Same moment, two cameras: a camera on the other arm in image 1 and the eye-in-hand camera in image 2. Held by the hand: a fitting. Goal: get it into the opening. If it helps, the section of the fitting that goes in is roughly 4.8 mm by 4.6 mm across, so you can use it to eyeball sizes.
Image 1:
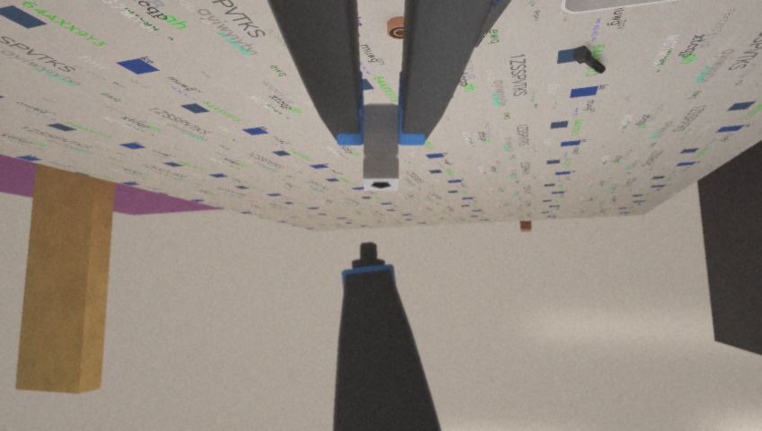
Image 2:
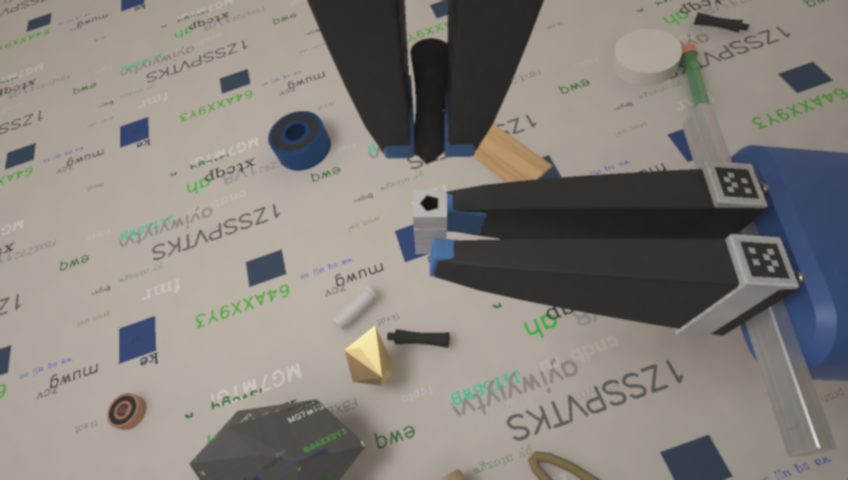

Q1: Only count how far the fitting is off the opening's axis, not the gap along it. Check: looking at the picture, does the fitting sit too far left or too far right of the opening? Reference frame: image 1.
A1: Too far left
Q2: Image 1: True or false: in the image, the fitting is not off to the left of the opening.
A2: False
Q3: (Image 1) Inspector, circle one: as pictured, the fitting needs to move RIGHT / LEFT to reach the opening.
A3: Right
